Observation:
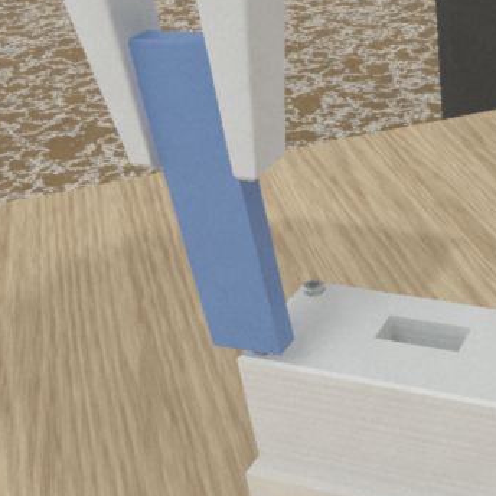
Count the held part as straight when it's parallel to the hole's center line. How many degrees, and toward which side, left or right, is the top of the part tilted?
2 degrees, left

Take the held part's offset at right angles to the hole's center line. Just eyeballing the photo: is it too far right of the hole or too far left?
It's too far left.
